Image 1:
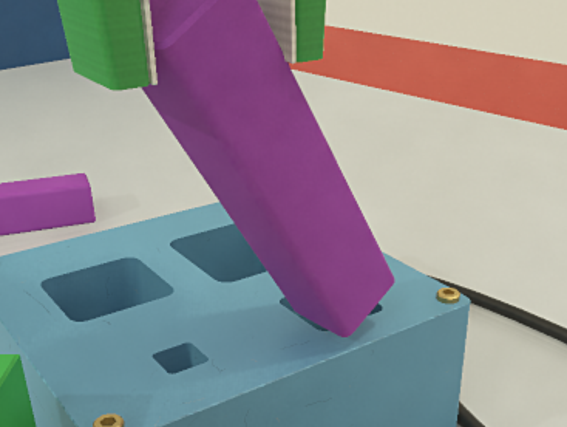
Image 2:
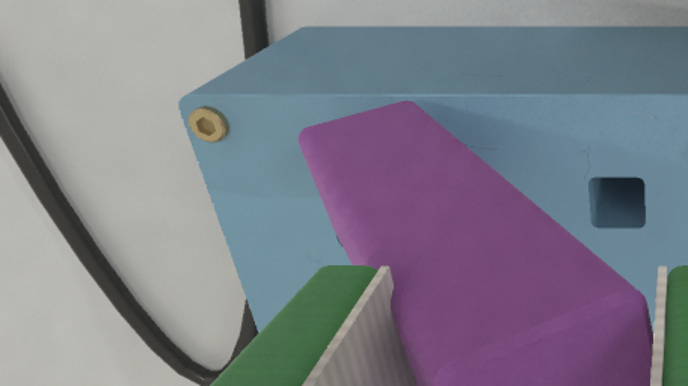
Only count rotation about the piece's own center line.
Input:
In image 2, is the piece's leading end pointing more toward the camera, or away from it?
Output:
away

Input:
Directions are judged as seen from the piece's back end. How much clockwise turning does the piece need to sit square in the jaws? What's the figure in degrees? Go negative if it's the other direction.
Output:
9

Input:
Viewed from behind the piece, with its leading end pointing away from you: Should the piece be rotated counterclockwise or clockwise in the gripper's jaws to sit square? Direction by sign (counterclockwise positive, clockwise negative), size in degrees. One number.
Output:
-9

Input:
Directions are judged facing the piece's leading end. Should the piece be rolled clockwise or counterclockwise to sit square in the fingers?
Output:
counterclockwise

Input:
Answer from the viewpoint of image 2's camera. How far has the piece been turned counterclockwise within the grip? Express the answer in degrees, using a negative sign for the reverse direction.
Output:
9
